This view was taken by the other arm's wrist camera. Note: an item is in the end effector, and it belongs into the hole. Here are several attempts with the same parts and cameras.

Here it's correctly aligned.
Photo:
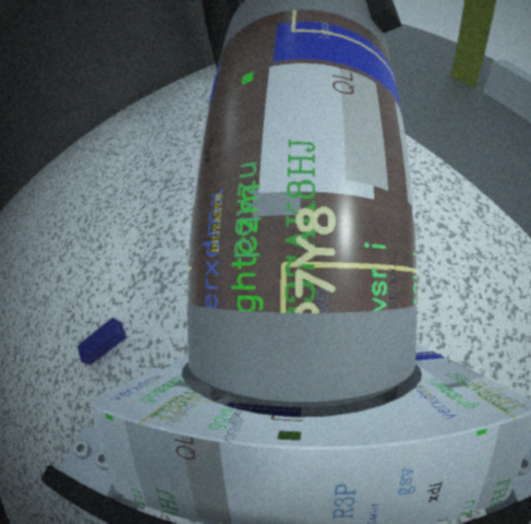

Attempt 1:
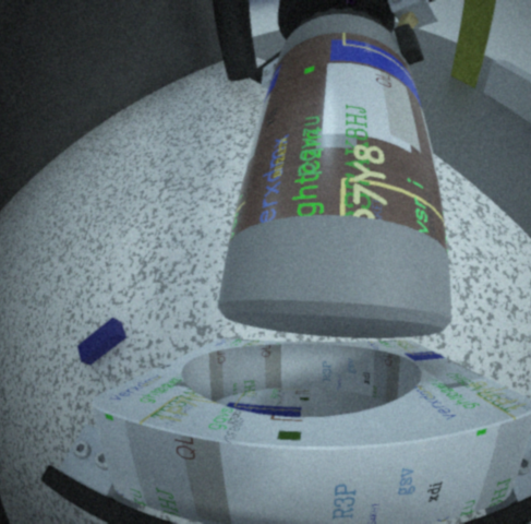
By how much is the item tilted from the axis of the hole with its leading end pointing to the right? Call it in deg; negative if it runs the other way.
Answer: -4

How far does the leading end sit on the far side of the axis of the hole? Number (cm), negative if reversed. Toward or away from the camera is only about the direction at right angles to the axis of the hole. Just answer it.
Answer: -0.2

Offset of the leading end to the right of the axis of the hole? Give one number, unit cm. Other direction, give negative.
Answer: 0.9

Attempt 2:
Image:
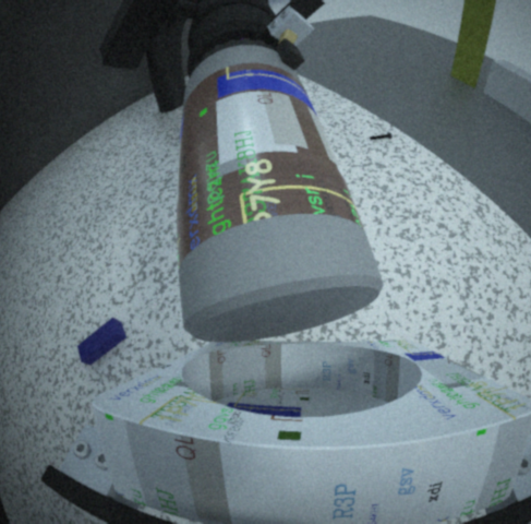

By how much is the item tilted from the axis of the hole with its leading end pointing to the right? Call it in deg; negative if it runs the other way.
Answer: 13

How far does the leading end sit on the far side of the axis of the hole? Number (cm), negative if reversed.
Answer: 0.8

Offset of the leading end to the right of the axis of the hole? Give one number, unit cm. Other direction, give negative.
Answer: -0.4

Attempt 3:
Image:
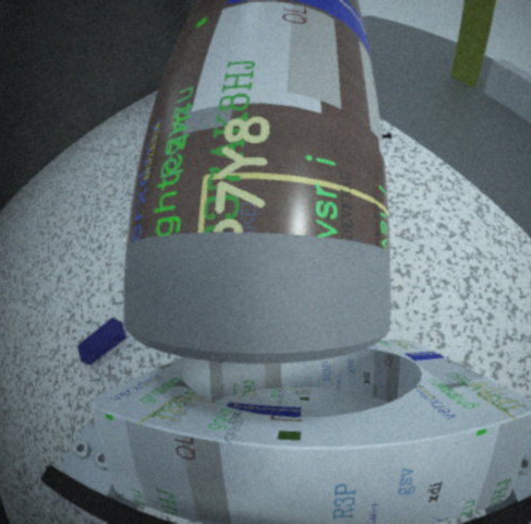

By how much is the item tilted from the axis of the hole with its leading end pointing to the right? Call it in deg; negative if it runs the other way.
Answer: 0

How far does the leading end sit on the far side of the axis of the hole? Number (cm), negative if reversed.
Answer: -1.0

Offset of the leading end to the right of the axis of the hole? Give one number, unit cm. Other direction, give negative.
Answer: -1.2

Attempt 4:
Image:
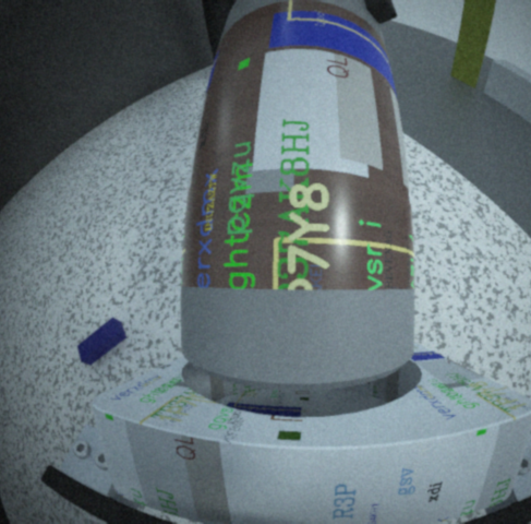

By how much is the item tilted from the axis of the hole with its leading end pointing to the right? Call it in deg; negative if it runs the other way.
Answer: 0

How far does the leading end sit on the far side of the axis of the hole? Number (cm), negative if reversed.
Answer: -0.1

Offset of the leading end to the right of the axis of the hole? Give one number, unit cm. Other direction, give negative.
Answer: -0.1

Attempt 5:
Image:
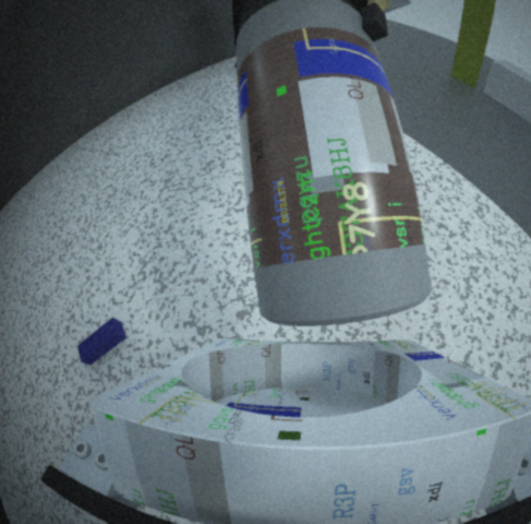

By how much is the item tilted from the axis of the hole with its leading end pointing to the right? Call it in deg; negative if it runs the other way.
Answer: 8

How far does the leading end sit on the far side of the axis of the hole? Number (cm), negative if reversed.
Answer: 2.5

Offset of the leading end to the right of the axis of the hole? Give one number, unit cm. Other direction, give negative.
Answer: 1.4

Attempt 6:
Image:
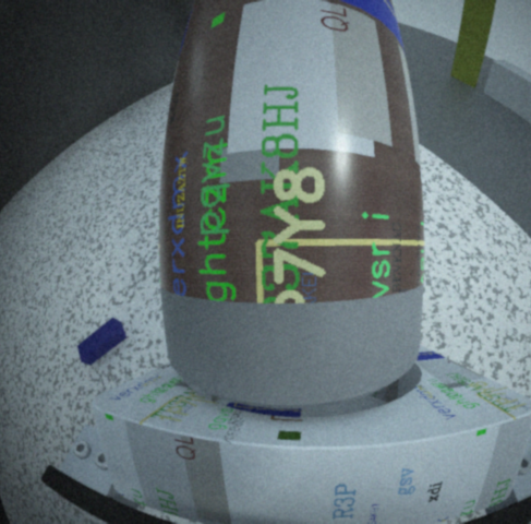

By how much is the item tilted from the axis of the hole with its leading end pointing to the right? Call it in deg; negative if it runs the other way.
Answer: 1

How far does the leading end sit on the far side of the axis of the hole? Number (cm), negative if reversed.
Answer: -0.7

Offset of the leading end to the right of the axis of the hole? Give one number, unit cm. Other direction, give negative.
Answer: -0.2
